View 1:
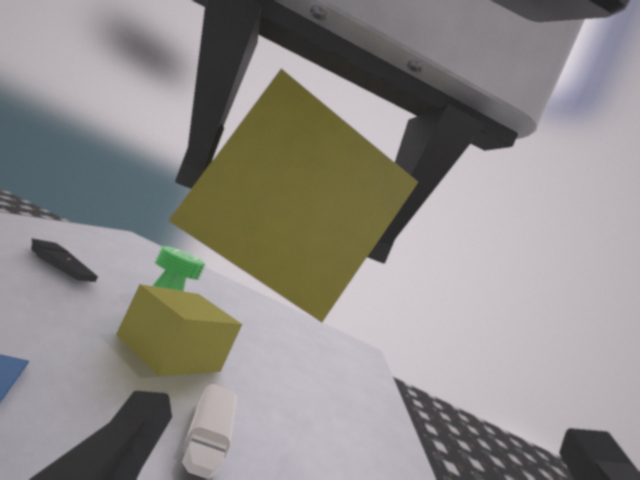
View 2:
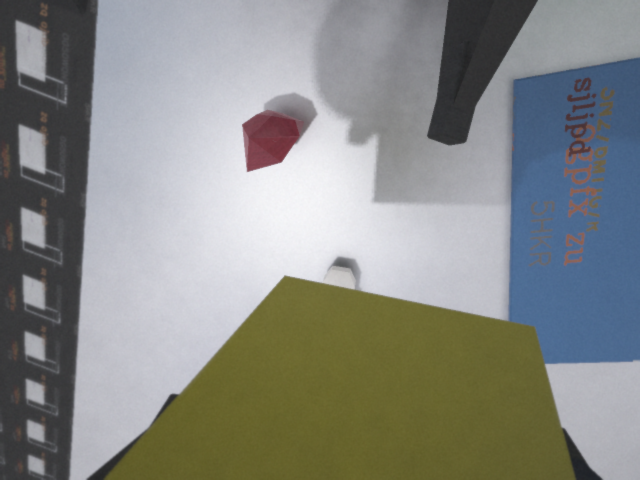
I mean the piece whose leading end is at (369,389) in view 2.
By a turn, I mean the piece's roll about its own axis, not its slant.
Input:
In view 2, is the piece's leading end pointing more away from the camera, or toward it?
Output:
Toward

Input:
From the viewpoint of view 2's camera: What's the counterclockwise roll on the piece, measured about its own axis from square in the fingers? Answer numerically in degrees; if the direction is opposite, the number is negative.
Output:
-14

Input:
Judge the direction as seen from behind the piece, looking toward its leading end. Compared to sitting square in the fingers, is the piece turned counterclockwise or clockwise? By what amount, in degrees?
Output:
Counterclockwise, 14°
